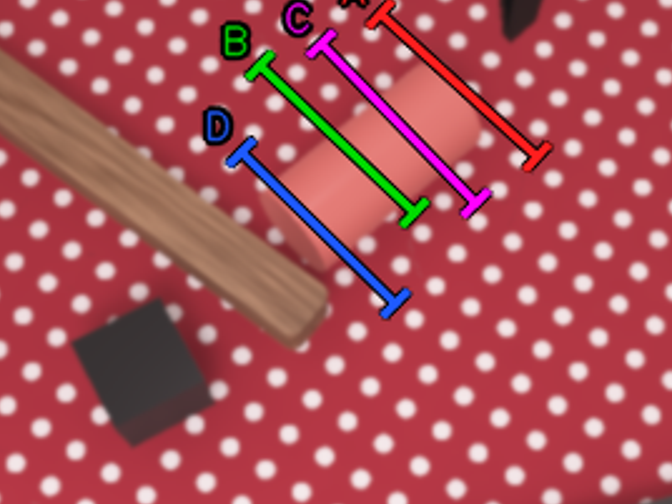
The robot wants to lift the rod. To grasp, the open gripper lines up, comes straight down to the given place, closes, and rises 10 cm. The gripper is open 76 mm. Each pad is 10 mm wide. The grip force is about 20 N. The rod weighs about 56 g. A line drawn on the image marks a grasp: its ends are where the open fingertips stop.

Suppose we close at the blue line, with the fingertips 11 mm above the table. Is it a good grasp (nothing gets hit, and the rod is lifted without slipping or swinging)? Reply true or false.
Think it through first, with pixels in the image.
Open fingertips: [241, 152] and [395, 303]
Way in: clear.
The fingers overlap it by 22 mm from their tips.
Width at the pads: 32 mm
Once gripped, the pads press on it head-on.
Weight: about 56 g
Center of mass: [371, 167], 27 mm horizontally from the middle of where it's gripped
The pads can hold that.
Answer: true
